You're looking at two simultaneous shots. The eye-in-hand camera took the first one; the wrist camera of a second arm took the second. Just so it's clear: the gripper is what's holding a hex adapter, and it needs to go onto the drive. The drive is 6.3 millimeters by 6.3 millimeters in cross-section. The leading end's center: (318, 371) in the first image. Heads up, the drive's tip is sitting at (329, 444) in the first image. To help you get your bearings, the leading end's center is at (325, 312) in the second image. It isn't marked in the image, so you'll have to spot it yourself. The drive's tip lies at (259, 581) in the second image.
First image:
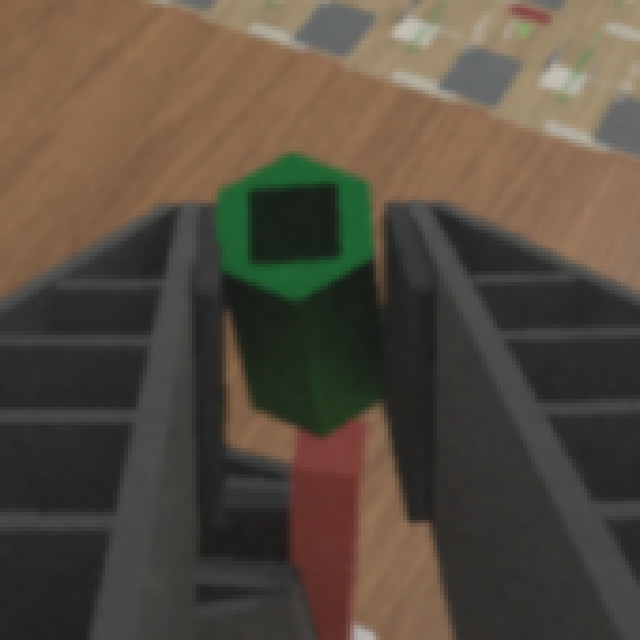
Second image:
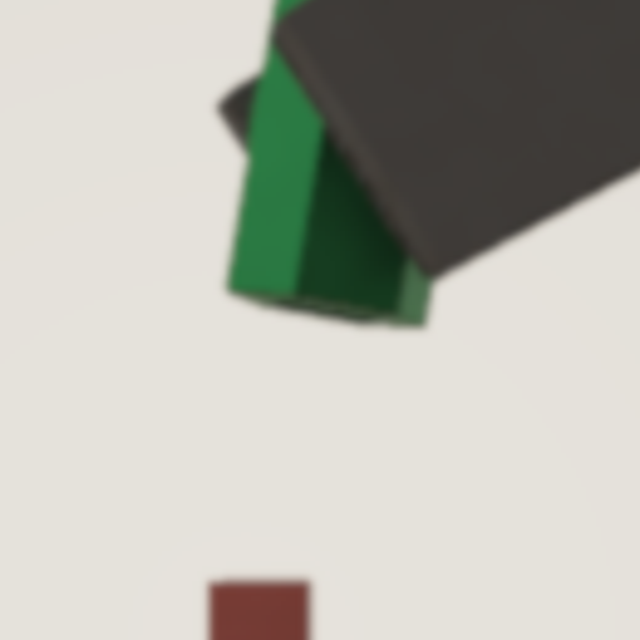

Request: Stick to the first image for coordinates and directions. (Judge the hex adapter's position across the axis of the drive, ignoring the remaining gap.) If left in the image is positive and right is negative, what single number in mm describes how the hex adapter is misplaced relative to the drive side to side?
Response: +1 mm
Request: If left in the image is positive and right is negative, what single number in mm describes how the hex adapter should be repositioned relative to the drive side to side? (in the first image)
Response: -1 mm
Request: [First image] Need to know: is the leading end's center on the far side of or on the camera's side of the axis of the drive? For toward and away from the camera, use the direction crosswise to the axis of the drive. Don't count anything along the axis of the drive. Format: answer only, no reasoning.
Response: camera's side
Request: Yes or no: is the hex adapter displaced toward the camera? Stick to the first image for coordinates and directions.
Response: Yes
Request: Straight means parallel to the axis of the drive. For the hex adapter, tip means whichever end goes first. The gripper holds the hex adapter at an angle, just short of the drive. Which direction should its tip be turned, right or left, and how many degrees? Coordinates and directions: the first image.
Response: Left, 5.1 degrees
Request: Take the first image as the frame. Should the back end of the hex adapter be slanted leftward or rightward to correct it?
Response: It should be slanted rightward.
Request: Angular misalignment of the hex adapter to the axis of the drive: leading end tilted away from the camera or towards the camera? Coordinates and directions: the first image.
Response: away
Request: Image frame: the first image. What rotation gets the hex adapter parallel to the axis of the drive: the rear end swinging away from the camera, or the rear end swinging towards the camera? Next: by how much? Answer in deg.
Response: 9.1° away
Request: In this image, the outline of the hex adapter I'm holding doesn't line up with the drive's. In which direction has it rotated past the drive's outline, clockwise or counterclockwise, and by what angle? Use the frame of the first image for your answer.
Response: Counterclockwise, 9.4°.
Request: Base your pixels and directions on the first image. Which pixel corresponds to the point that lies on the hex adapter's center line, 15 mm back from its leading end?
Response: (303, 279)
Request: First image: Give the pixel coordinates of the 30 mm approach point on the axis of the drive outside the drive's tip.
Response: (337, 230)
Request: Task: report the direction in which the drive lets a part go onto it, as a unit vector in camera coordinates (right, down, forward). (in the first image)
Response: [-0.02, 0.74, 0.67]
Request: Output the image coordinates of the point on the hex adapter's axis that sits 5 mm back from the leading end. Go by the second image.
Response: (338, 234)
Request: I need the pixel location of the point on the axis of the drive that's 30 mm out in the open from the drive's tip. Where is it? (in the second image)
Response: (258, 106)
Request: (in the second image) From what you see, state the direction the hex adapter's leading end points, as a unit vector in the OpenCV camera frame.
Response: [-0.17, 0.98, 0.06]
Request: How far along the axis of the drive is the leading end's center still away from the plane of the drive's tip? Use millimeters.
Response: 17 mm
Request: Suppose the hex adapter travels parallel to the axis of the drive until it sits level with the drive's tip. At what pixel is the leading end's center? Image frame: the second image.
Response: (326, 581)
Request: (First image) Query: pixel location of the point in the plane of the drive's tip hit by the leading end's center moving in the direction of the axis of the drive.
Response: (315, 479)
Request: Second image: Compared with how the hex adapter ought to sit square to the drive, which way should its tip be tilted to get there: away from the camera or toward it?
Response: Toward it
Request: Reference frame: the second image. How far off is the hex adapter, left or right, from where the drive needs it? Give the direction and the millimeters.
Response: 4 mm right
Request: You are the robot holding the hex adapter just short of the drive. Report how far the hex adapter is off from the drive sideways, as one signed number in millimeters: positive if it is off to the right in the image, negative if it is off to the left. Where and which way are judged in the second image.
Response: +4 mm
